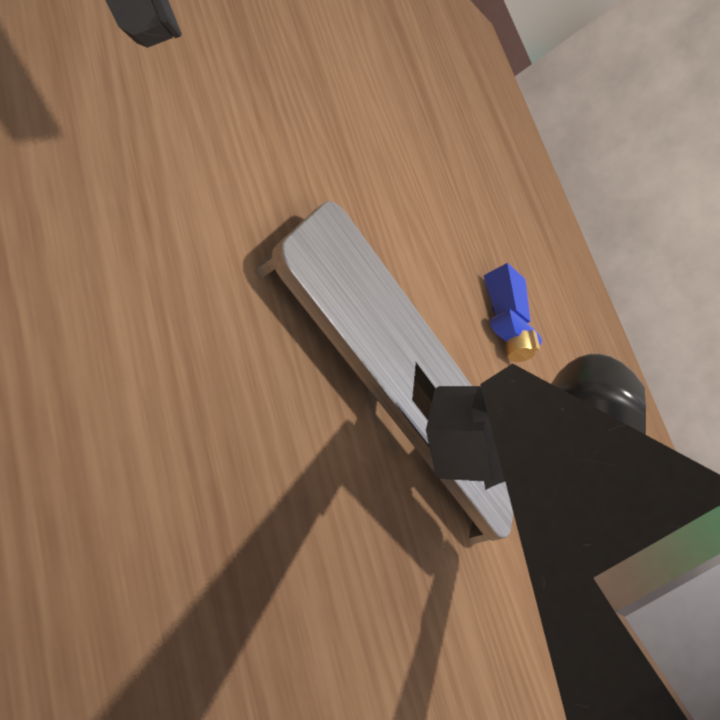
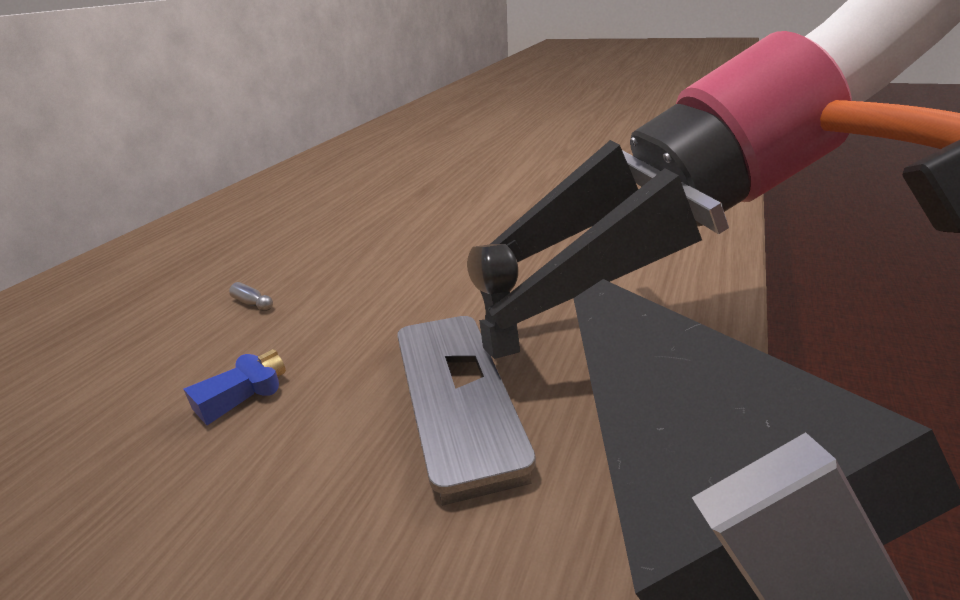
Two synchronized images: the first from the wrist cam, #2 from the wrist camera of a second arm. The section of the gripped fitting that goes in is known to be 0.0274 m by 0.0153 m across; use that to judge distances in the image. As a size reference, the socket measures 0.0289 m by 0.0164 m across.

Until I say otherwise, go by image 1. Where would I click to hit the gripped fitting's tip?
(436, 438)

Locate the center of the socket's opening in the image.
(434, 407)

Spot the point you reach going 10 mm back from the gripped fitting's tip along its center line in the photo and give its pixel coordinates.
(469, 439)

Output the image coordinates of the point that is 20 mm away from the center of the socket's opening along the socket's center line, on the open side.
(485, 385)

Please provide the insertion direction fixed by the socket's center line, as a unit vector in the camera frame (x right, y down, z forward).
[-0.74, 0.38, 0.55]

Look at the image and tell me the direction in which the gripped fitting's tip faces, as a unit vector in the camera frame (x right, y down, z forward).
[-0.92, 0.02, 0.40]

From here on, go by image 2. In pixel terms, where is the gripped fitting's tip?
(502, 351)

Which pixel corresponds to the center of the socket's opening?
(464, 368)

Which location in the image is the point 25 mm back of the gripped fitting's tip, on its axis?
(496, 305)

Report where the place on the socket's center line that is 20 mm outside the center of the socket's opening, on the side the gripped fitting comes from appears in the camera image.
(462, 338)

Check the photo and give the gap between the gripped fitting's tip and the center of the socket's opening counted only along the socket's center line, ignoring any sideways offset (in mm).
7.0 mm

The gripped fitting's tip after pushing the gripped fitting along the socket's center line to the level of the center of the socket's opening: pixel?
(502, 362)

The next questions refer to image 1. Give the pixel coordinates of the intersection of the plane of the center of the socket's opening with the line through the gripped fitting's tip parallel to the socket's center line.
(418, 445)

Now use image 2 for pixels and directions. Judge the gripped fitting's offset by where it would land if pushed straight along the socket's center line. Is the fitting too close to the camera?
No.

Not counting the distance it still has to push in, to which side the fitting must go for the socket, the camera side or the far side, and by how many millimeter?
To the camera side, 3.5 mm.

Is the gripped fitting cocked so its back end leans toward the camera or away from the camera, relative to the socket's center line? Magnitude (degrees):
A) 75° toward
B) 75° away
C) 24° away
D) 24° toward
C

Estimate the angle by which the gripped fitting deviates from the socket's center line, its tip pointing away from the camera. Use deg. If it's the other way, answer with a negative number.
-24

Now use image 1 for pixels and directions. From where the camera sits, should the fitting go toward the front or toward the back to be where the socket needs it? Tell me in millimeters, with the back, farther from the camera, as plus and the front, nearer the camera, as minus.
+18.5 mm

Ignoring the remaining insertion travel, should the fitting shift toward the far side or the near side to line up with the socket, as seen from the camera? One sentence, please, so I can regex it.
It should shift toward the far side.
